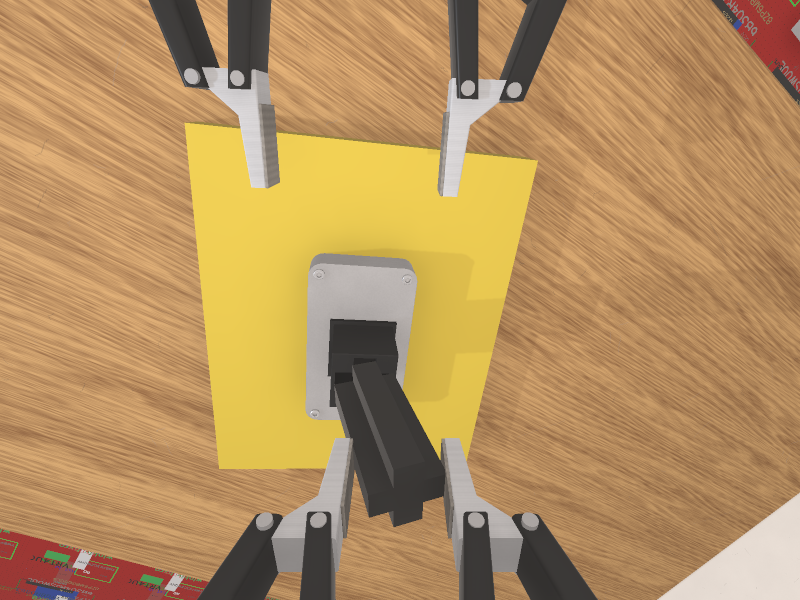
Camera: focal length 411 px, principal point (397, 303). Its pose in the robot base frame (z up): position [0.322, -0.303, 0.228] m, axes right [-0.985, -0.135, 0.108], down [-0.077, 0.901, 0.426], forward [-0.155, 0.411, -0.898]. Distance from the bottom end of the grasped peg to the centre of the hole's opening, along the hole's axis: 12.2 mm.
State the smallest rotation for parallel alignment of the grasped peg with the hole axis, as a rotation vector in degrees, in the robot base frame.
[-1, 12, 0]
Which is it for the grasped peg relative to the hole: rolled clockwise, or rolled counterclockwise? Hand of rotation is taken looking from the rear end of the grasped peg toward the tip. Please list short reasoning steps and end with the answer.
Across its tip, its midline runs from (334, 394) to (393, 382)
Matched to the hole, that would run from (334, 391) to (393, 385)
So it's rolled about 6° counterclockwise
Final answer: Counterclockwise
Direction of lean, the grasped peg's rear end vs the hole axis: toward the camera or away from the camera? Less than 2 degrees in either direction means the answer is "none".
none
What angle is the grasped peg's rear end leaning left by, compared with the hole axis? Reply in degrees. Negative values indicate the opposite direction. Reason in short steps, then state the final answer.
Tip at (364, 388)
50 mm back along its center line: (400, 474)
If it were straight, that would be at (370, 478)
The difference has a component of 30.2 px right
At about 2.94 px/mm, that's 30.2 / 2.94 = 10.3 mm
Its rear end leans asin(10.3 / 50) = 12° that way, so its tip points left
Final answer: -12
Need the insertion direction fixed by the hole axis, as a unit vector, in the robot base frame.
[0.00, 0.00, -1.00]
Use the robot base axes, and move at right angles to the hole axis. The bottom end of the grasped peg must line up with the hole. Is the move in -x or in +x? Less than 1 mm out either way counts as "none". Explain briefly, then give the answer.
Move right ≈ -0.6 mm, along [-0.99, -0.15, 0.00]
Move away from the camera ≈ 5.6 mm, along [-0.15, 0.99, 0.00]
x: -0.6 × -0.99 + 5.6 × -0.15 = -0.2 mm
Final answer: none
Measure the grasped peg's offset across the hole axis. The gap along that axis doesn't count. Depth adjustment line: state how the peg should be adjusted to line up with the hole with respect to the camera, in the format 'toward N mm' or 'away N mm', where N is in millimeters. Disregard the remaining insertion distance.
away 5.6 mm
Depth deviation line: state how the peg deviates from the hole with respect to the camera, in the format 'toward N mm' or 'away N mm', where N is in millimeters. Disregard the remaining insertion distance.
toward 5.6 mm
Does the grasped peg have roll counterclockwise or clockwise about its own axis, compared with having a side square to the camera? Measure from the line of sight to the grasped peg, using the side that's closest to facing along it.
Clockwise
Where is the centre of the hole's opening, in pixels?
(363, 382)
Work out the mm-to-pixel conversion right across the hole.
2.1
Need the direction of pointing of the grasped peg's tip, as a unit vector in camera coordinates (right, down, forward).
[-0.31, -0.42, 0.85]
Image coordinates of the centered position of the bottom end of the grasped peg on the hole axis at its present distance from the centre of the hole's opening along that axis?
(364, 398)
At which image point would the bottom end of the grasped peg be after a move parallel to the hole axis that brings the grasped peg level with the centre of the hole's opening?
(363, 372)
